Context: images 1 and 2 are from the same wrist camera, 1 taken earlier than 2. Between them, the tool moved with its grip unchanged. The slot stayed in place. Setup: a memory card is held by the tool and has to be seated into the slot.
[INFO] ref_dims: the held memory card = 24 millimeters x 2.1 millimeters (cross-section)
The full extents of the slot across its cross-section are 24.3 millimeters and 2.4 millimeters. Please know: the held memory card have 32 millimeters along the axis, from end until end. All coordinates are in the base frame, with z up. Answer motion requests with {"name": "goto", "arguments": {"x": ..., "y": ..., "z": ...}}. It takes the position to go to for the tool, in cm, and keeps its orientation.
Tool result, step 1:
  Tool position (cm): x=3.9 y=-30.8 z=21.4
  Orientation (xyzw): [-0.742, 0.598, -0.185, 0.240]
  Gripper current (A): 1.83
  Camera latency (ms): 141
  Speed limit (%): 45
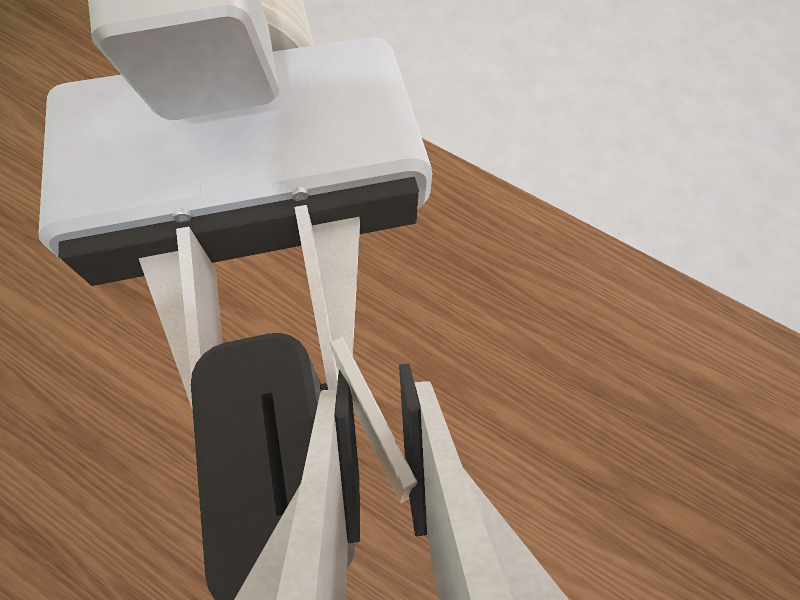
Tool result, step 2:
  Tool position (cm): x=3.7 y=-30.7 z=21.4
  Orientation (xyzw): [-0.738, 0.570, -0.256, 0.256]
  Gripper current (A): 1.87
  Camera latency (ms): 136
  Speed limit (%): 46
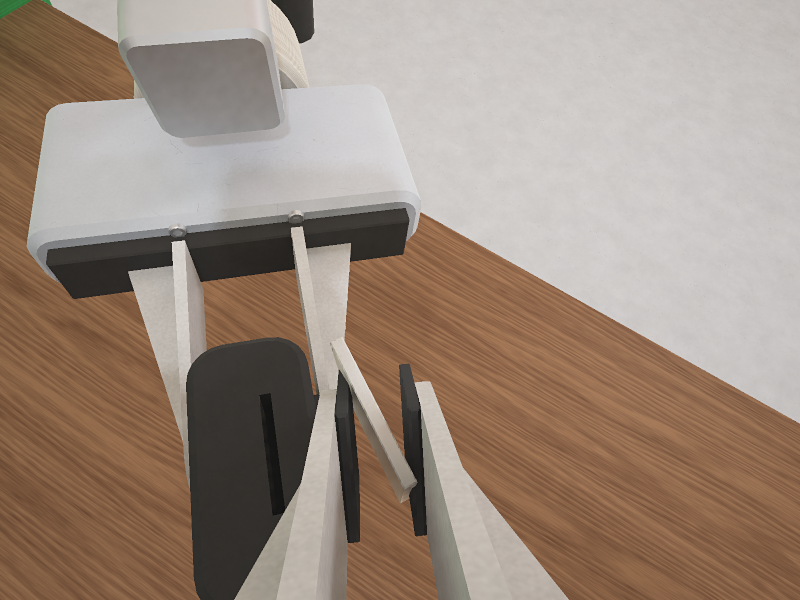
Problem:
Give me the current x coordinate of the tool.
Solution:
3.7 cm
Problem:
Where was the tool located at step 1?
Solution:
x=3.9 y=-30.8 z=21.4
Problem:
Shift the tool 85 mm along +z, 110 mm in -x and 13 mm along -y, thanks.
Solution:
{"name": "goto", "arguments": {"x": -7.3, "y": -32.0, "z": 29.9}}
